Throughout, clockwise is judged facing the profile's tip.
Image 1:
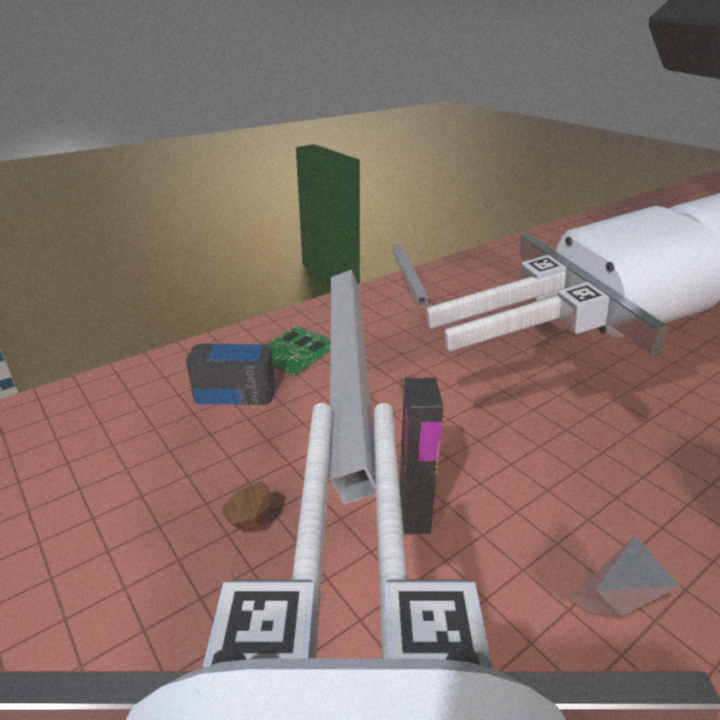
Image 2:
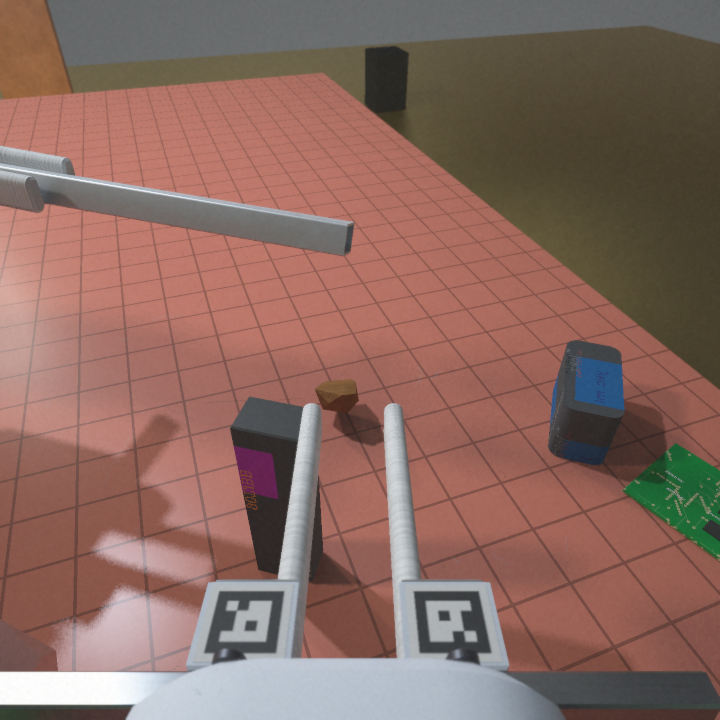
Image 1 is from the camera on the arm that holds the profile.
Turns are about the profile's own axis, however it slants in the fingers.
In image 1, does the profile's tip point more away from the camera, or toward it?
Away

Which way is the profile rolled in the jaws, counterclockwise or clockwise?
Clockwise
